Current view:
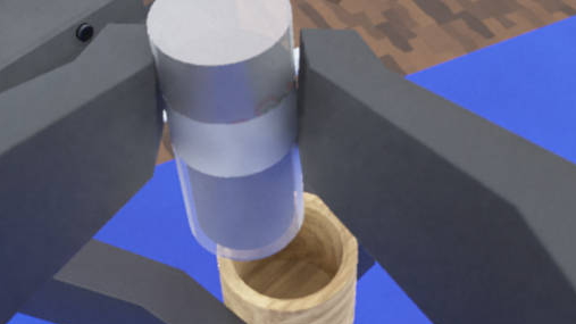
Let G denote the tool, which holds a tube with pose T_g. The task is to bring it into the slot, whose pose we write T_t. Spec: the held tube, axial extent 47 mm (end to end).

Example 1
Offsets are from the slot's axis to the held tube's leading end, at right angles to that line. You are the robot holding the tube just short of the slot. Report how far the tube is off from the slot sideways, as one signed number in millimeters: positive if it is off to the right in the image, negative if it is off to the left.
-6.8 mm
